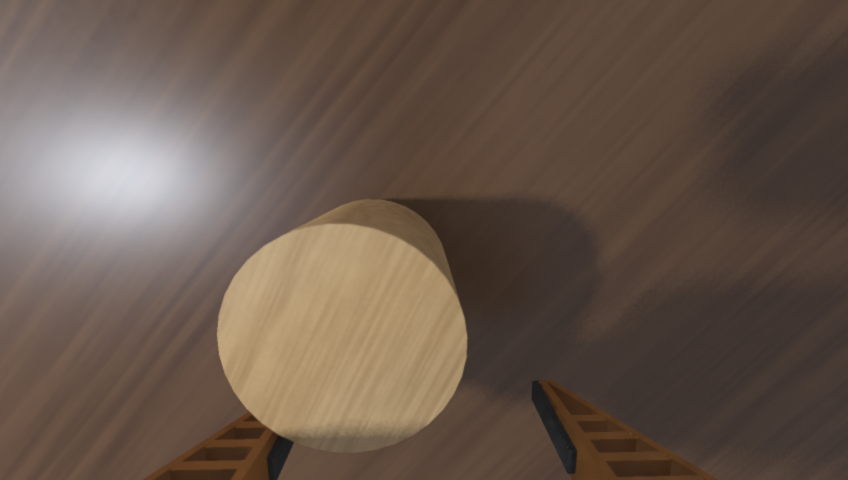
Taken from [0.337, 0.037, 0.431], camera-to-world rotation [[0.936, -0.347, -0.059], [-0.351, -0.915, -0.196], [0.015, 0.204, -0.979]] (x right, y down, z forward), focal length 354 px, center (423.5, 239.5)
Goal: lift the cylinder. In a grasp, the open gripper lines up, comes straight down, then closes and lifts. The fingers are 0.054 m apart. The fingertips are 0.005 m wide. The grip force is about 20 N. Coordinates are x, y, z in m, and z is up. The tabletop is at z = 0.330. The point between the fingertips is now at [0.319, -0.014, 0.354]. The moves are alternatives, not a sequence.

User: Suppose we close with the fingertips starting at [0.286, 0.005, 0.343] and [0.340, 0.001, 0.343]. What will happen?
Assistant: It's held firmly, and lifts cleanly.

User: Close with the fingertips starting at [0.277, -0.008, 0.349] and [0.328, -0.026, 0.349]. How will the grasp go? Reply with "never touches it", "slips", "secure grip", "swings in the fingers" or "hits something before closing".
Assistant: never touches it

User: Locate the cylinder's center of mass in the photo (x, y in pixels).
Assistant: [362, 300]
